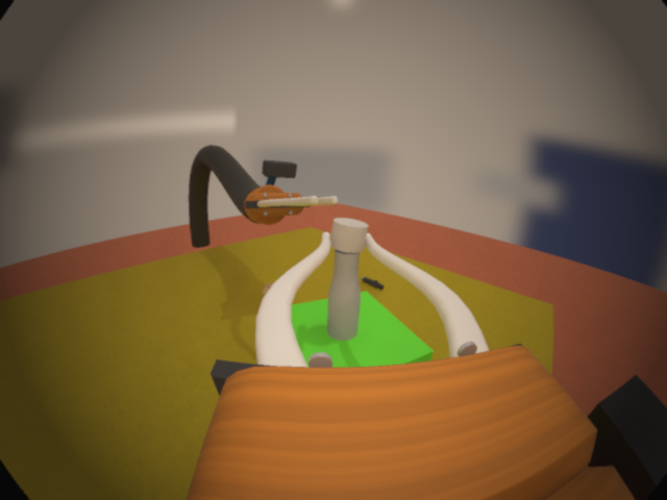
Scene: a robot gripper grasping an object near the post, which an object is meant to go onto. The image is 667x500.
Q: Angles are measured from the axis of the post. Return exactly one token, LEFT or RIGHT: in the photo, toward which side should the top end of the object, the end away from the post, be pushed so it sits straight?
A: LEFT

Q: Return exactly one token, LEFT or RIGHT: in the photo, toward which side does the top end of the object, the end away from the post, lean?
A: RIGHT

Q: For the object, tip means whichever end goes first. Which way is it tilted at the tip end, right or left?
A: left
